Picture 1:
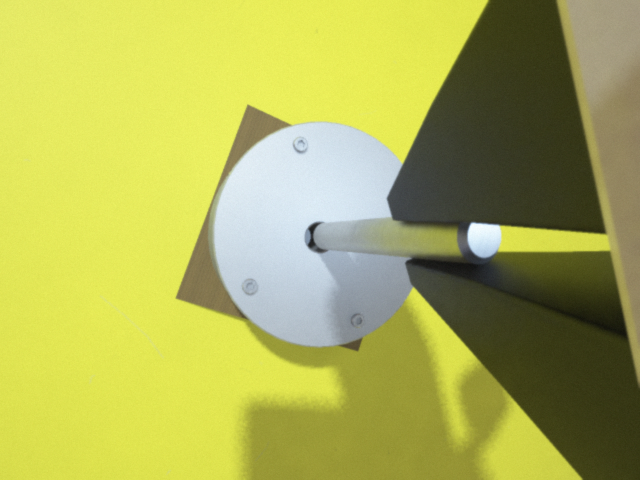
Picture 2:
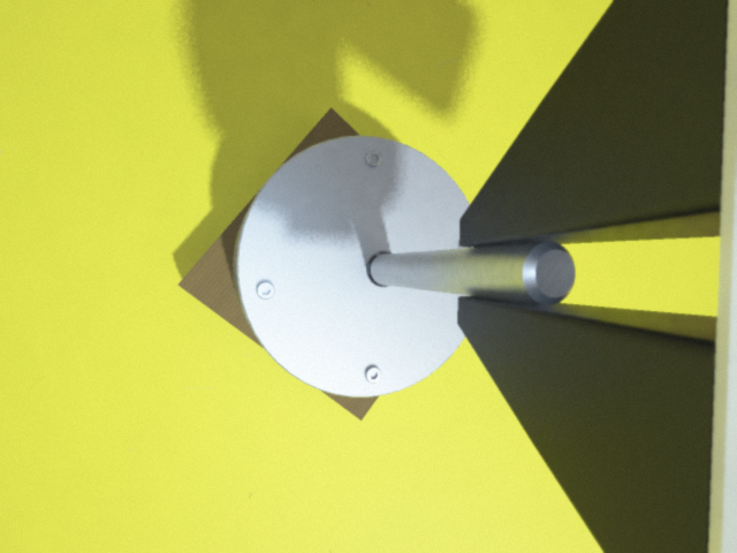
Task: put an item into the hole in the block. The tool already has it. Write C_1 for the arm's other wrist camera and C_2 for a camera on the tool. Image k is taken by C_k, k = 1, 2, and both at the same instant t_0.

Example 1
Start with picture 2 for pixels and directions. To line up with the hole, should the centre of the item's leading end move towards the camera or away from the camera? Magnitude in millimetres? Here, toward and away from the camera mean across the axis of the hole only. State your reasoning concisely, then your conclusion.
Picture 2: tip at (384, 269), hole at (383, 268)
Picture 1: tip at (325, 236), hole at (319, 237)
Let g be the gap along the axis, d the offset away from picture 2's camera, and s the offset downward in picture 2
s ≈ 0.2 mm
In picture 2 it looks 0.2 mm out along the axis: 0.35 g + 0.94 d = 0.2
In picture 1 it looks 2.0 mm out along the axis: 0.32 g - 0.88 d - 0.34 s = 2.0
Solving: g = 3.5 mm, d = -1.1 mm
Answer: 1.1 mm away
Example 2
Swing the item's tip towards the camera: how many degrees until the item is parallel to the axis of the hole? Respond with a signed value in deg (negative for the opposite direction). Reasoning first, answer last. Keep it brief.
If it were straight, the item would be seen about 21° from end-on
It's seen about 19° from end-on
Its tail end leans 21 - 19 = 2° towards the camera, so its tip points away from the camera
Answer: 2
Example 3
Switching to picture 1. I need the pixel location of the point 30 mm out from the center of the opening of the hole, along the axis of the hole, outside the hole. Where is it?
(351, 238)
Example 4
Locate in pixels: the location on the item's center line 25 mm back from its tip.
(353, 236)
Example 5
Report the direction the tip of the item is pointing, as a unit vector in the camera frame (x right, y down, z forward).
[-0.34, -0.02, 0.94]
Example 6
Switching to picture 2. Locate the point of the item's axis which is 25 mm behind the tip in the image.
(414, 270)
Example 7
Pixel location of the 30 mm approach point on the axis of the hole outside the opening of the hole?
(423, 269)
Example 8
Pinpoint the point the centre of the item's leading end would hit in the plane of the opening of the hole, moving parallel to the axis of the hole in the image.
(380, 269)
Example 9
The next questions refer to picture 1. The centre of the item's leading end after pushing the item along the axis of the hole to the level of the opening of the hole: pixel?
(322, 236)
